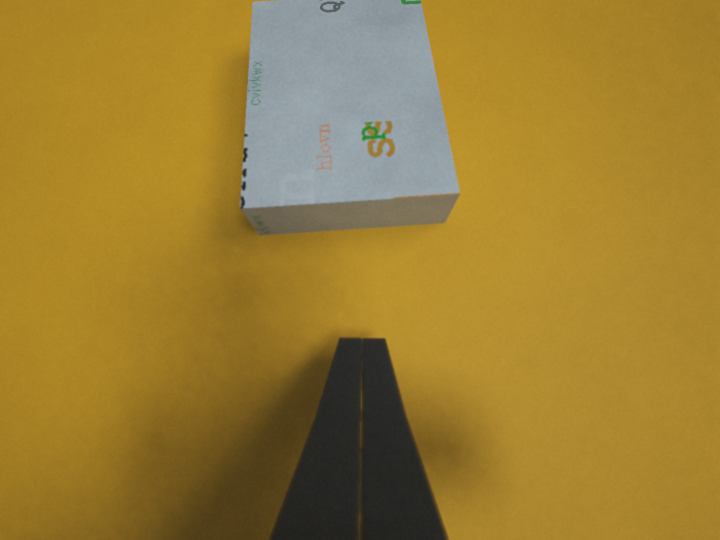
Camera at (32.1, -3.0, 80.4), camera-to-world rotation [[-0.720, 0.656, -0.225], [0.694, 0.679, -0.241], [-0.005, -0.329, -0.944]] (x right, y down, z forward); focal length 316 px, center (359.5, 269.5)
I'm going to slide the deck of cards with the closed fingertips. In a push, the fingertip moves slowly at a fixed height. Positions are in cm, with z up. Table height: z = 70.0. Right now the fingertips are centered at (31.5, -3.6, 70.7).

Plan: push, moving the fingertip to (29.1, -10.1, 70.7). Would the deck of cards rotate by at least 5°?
Yes

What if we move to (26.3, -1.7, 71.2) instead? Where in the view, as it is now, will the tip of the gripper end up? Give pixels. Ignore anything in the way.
(529, 272)

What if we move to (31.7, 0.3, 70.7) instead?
(459, 464)
